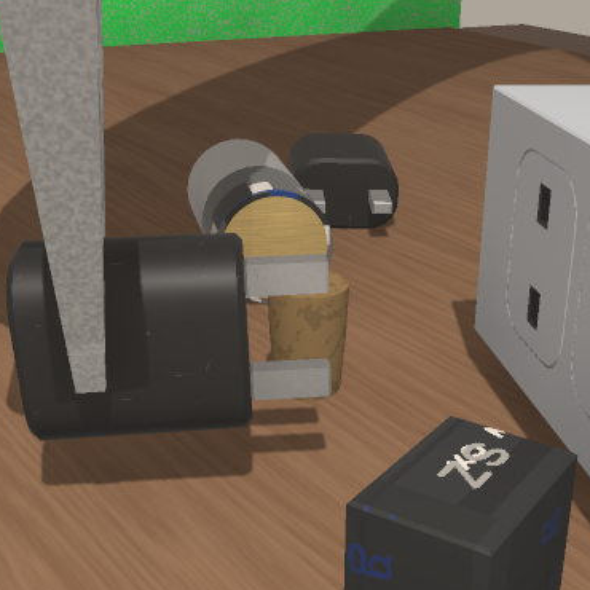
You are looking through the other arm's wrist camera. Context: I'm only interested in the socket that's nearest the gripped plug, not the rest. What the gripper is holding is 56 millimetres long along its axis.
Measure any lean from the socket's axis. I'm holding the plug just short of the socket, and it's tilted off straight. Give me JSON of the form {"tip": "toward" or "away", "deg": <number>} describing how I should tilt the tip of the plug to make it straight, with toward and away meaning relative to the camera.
{"tip": "away", "deg": 6}

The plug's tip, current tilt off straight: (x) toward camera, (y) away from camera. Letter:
x

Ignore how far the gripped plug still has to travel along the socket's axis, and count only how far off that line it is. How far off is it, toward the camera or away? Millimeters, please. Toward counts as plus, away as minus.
+3.2 mm

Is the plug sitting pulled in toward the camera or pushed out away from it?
Pulled in toward the camera, 3.2 mm.

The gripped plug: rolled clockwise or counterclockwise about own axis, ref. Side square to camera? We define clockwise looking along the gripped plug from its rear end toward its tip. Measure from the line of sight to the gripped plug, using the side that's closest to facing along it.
Clockwise

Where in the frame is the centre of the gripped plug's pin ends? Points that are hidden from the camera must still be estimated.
(329, 326)

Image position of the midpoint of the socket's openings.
(538, 258)

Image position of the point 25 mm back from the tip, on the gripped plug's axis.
(196, 333)

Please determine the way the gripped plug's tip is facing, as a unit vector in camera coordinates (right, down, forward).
[0.99, -0.06, 0.15]

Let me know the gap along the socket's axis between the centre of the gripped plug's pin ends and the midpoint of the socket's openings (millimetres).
44.8

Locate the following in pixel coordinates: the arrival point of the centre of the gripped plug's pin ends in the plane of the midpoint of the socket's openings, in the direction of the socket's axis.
(546, 313)

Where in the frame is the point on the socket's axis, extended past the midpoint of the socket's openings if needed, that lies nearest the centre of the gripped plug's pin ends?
(322, 267)
